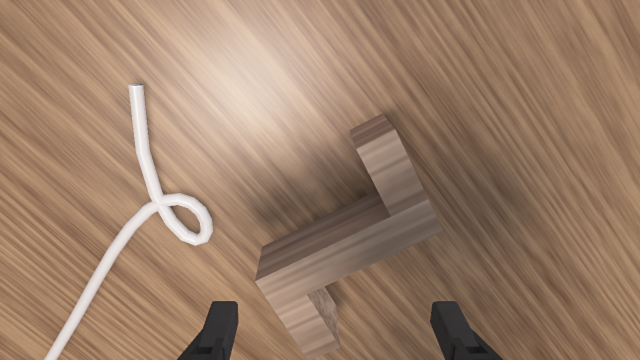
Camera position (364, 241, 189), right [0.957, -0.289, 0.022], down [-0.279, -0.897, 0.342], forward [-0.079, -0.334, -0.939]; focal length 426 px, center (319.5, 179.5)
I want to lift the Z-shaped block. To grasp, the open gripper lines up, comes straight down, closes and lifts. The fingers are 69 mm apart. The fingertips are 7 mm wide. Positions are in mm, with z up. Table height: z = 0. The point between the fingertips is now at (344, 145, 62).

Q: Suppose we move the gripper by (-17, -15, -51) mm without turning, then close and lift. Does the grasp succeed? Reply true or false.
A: true
